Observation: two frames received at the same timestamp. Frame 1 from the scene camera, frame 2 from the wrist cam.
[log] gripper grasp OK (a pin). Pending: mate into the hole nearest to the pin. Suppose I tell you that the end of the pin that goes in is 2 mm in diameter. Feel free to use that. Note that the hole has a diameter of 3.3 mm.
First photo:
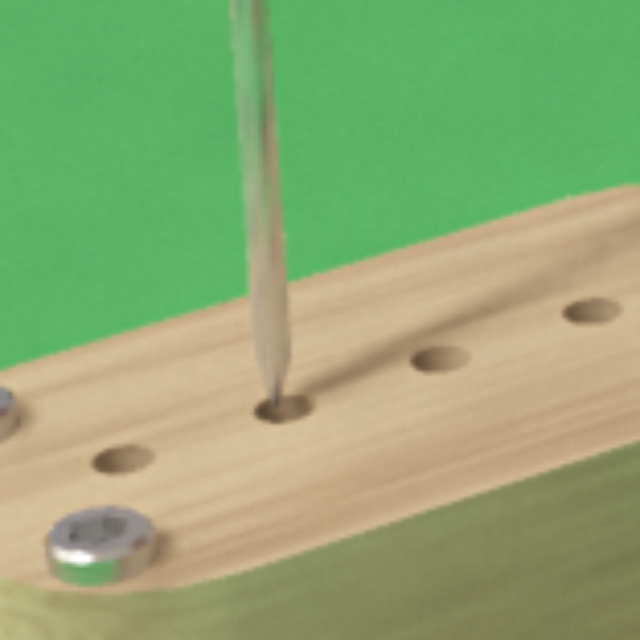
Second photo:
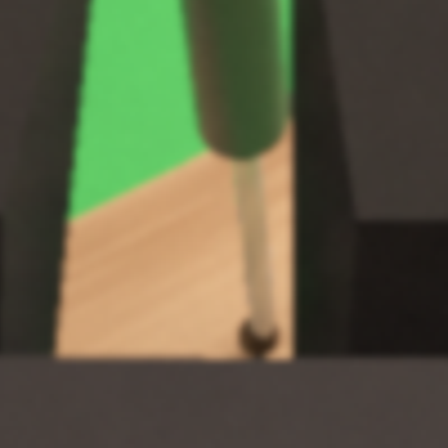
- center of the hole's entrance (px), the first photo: (284, 408)
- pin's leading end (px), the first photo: (276, 405)
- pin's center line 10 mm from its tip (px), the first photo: (264, 234)
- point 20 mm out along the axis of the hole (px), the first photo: (238, 60)
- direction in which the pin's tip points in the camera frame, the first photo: [0.01, 0.88, 0.48]
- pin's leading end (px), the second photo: (264, 337)
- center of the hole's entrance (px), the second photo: (258, 335)
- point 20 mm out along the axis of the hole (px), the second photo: (263, 221)
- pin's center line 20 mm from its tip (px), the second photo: (253, 223)
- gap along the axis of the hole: 0.2 mm
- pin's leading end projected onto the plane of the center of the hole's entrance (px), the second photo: (264, 338)
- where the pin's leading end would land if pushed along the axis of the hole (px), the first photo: (276, 408)

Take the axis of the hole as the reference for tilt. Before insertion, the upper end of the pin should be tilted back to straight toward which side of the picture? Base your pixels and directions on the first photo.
Left

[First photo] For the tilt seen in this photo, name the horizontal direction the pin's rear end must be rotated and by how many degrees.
Left, 3°

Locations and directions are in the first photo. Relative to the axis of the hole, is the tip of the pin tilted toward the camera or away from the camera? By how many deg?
away, 1°
